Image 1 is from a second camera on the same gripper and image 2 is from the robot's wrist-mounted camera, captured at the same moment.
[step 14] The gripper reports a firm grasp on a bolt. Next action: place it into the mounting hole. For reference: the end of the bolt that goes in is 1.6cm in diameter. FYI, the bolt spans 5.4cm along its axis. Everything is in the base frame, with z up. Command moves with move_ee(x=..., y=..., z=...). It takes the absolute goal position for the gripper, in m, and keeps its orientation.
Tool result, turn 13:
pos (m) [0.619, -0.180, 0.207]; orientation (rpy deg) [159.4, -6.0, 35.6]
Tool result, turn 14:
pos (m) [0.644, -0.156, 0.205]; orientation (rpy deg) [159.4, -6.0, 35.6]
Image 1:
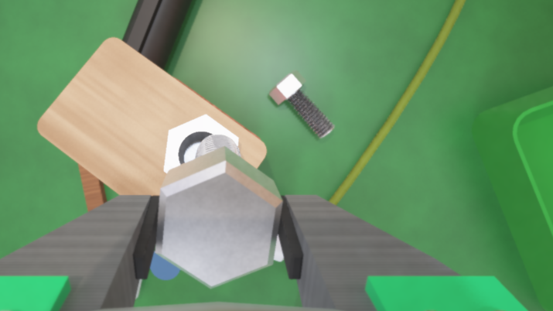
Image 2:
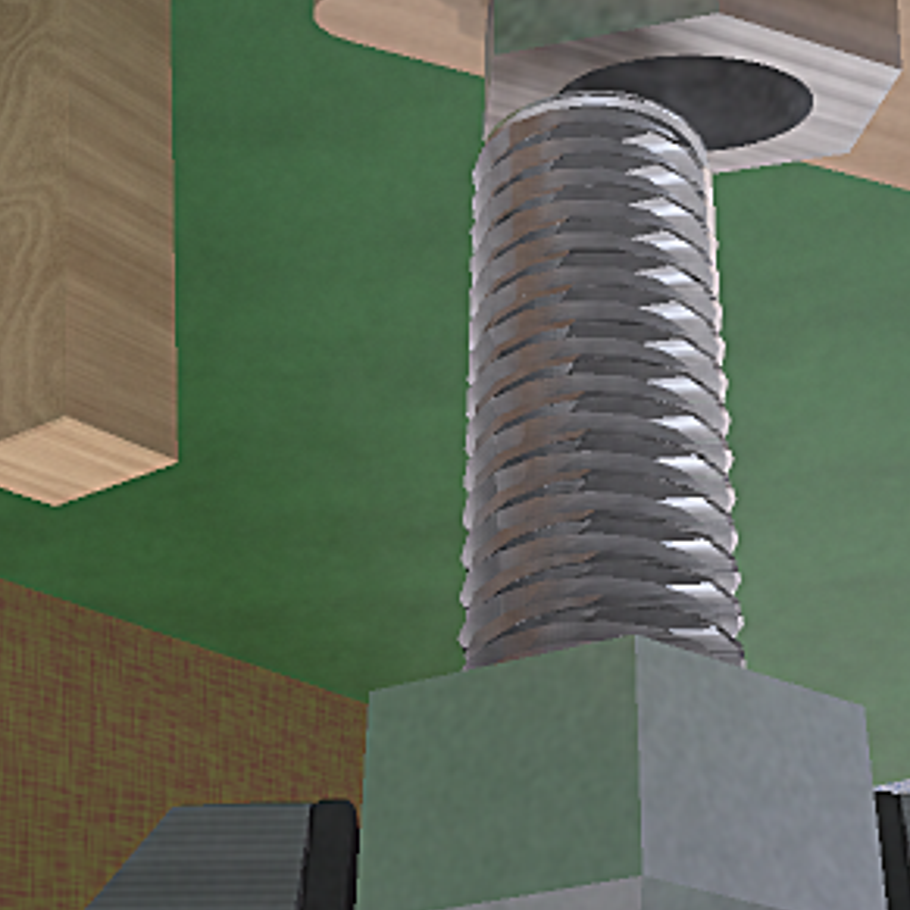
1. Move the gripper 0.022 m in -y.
move_ee(x=0.644, y=-0.178, z=0.205)

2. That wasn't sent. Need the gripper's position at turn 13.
[0.619, -0.180, 0.207]
